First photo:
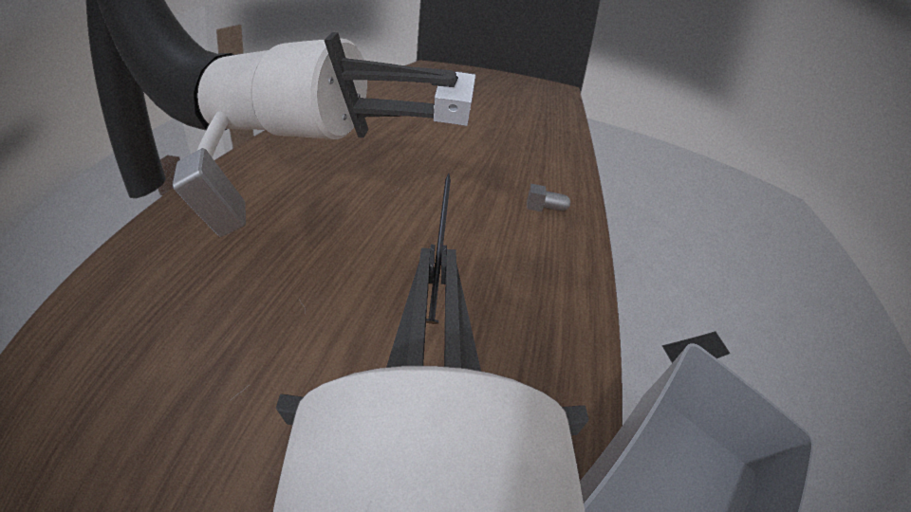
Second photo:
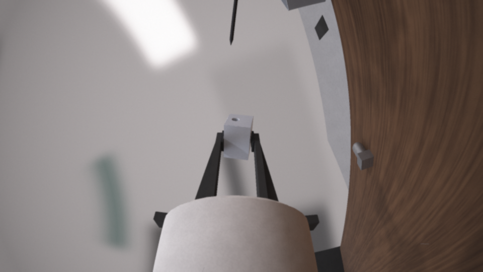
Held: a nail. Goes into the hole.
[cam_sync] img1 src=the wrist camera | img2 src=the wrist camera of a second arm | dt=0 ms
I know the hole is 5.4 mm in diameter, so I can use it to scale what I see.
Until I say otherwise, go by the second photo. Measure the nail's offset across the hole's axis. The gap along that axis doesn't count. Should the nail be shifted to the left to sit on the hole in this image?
No
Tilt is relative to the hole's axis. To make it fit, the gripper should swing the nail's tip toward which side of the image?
Right
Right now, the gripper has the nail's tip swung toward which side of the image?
Left
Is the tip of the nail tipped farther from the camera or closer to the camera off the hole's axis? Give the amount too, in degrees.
Closer, 1 degree
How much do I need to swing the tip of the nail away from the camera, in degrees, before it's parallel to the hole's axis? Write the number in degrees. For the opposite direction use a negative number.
1
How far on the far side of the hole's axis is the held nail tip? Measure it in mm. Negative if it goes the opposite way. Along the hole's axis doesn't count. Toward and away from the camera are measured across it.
6
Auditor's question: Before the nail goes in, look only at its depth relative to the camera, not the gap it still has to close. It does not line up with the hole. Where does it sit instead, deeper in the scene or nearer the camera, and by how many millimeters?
Deeper in the scene, 6 mm
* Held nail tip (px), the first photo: [448, 173]
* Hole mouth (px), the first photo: [453, 108]
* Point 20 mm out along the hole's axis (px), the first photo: [448, 129]
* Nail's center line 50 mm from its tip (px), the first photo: [437, 265]
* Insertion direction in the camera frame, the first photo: [0.12, -0.89, 0.43]
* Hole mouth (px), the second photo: [235, 119]
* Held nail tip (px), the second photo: [230, 45]
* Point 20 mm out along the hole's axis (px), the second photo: [236, 95]
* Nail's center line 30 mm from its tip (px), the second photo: [235, 6]
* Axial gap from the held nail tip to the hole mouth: 58 mm
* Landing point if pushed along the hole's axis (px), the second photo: [228, 116]
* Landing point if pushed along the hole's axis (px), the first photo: [461, 101]
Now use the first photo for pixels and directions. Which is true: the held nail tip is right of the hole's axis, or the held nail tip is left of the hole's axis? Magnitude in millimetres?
Right, 4 mm
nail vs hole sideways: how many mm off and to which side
4 mm, right
